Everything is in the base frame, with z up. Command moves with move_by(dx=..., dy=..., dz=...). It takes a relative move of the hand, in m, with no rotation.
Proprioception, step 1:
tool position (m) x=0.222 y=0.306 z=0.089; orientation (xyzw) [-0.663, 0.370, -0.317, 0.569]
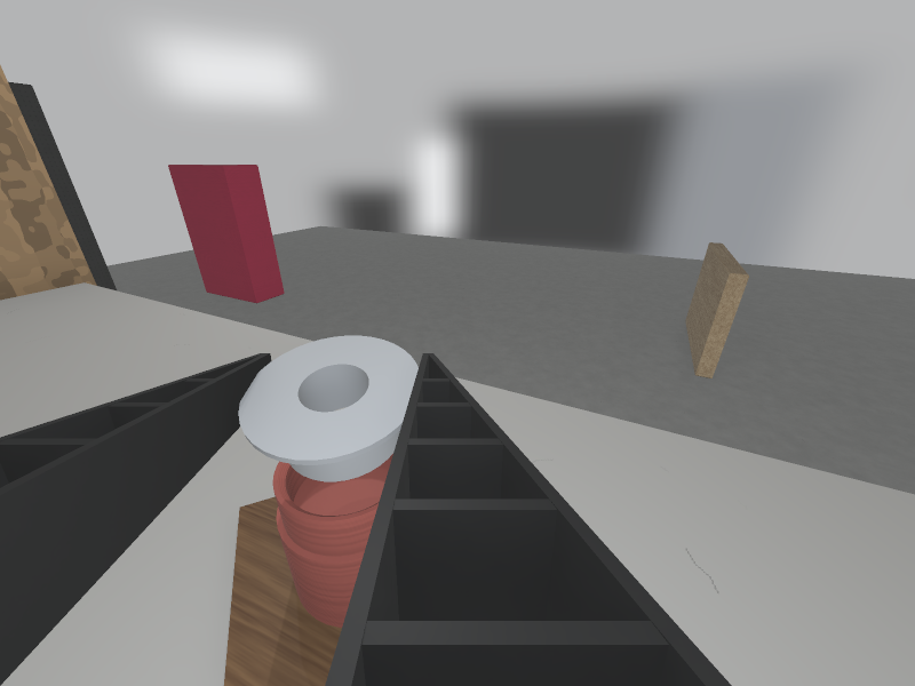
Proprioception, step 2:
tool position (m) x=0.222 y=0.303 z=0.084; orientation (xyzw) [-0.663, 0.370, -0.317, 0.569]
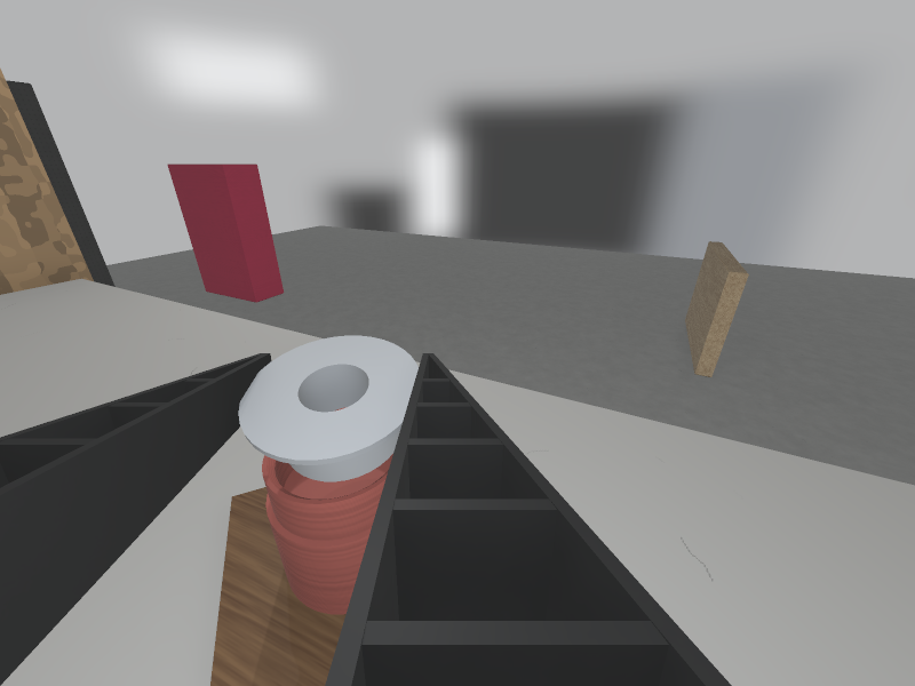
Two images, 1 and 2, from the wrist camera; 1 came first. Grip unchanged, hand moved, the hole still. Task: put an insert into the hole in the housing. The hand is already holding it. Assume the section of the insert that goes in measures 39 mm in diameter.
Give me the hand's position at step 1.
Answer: x=0.222 y=0.306 z=0.089
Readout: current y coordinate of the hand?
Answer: 0.303 m
